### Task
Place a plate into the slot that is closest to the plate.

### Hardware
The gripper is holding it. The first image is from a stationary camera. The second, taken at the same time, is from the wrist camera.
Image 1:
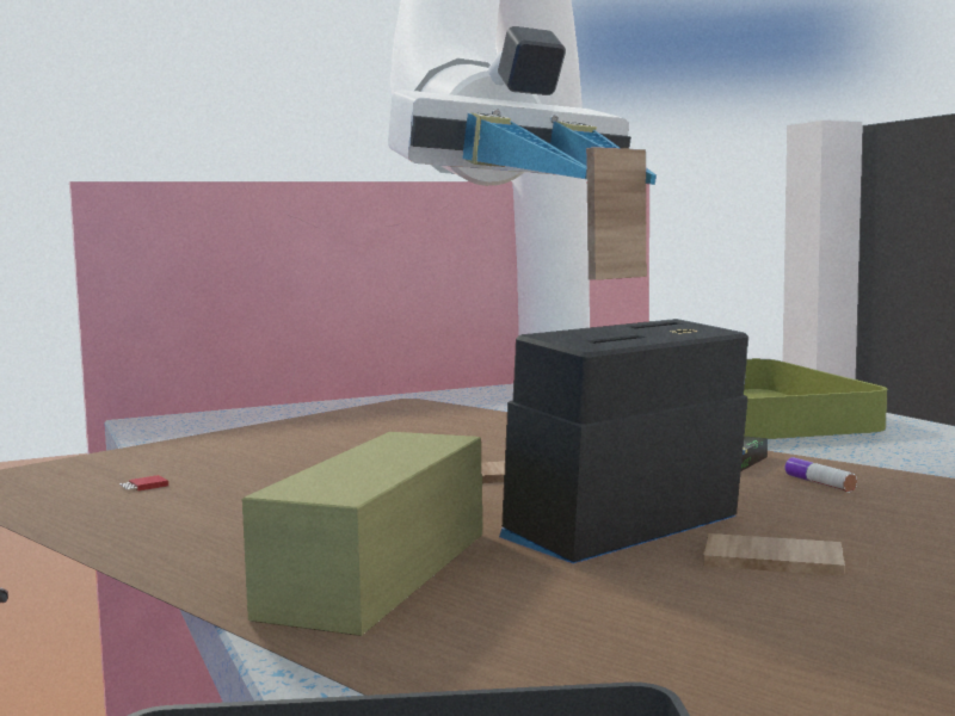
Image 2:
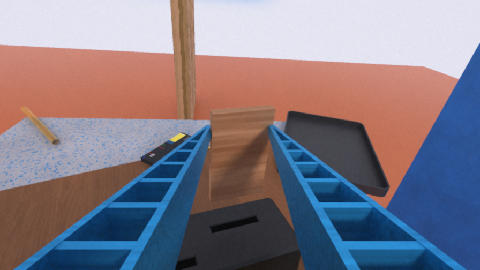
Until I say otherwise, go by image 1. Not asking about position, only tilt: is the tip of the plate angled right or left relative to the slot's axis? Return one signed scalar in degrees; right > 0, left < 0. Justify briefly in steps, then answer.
Tip at [617, 278]
50 mm back along its center line: [616, 164]
If it were straight, that would be at [625, 164]
The difference has a component of 8.8 px left
At about 2.31 px/mm, that's 8.8 / 2.31 = 3.8 mm
Its back end leans asin(3.8 / 50) = 4° that way, so its tip points right
So: 4
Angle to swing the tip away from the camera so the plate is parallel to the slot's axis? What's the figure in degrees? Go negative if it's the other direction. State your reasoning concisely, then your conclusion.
If it were straight, the plate would be seen about 83° from end-on
It's seen about 87° from end-on
Its back end leans 87 - 83 = 4° away from the camera, so its tip points toward the camera
So: 4
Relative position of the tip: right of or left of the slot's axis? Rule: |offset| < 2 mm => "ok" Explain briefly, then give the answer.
Tip at [617, 278], slot at [615, 339]
Gap along the axis ≈ 27.0 mm
Pushed straight in, it lands at [613, 337]
Its miss has a component of 2.0 px left
Scale that way ≈ 2.25 px/mm
Offset = 2.0 / 2.25 = 0.9 mm
So: ok
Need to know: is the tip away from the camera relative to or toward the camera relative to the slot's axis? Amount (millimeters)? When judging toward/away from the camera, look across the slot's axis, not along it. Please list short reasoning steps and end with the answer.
Image 1: tip at [617, 278], slot at [615, 339]
Image 2: tip at [235, 194], slot at [235, 223]
Let g be the gap along the axis, d the offset away from image 1's camera, and s the offset to the right in image 1
s ≈ -0.9 mm
In image 1 it looks 27.1 mm out along the axis: 0.98 g + 0.18 d = 27.1
In image 2 it looks 16.5 mm out along the axis: 0.69 g - 0.65 d + 0.31 s = 16.5
Solving: g = 27.1 mm, d = 3.0 mm
So: 3.0 mm away
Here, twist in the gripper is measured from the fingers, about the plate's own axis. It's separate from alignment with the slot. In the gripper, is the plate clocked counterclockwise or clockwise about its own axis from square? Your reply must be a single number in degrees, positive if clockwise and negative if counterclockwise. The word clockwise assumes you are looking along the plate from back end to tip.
-19
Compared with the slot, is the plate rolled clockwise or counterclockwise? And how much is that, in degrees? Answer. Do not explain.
1 degree clockwise
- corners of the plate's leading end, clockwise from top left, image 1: [587, 279], [639, 276], [646, 276], [595, 280]
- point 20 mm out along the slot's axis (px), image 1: [618, 294]
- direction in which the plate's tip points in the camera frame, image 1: [0.03, 0.99, 0.12]
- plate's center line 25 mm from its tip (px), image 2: [238, 161]
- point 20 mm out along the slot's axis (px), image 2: [236, 199]
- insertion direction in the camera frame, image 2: [-0.04, 0.90, 0.44]
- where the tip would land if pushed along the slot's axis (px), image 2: [234, 226]
